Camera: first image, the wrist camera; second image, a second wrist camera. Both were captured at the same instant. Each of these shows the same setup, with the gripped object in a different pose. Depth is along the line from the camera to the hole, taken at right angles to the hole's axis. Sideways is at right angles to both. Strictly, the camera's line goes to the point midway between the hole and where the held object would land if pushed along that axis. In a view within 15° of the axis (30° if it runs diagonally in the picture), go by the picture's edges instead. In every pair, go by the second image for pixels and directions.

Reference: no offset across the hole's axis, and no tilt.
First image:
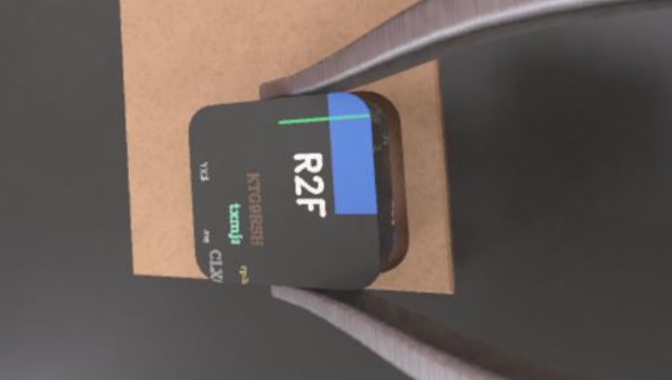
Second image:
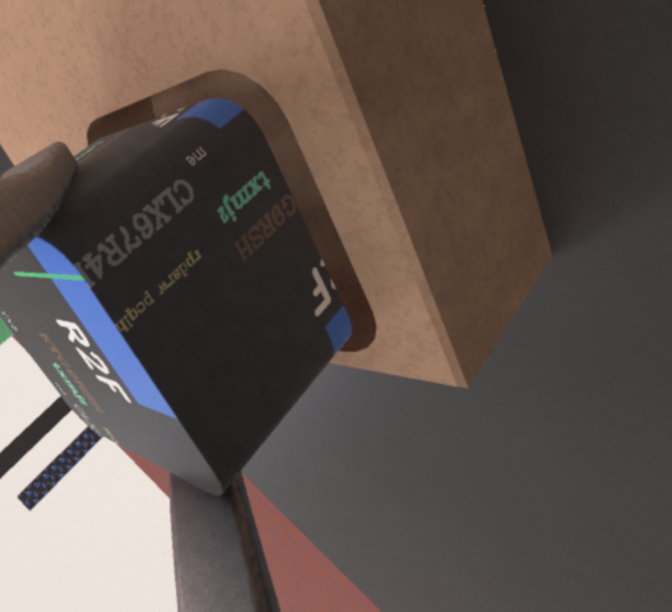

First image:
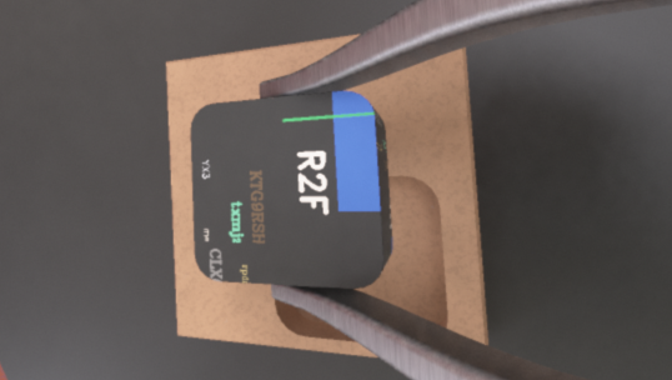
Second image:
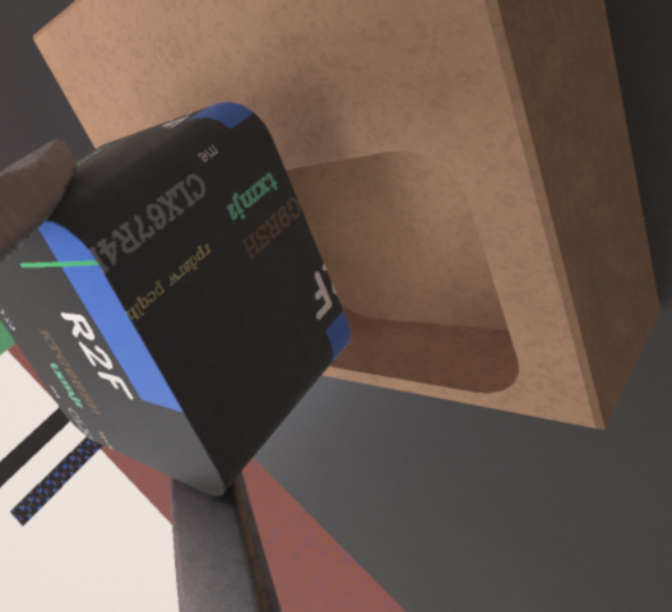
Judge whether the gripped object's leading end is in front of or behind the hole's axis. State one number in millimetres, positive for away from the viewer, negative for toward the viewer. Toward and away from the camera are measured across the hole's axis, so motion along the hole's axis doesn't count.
-6.4

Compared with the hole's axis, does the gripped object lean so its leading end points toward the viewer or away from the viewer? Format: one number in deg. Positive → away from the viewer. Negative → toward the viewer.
2

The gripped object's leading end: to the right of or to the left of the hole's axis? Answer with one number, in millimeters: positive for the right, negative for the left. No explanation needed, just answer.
-29.3
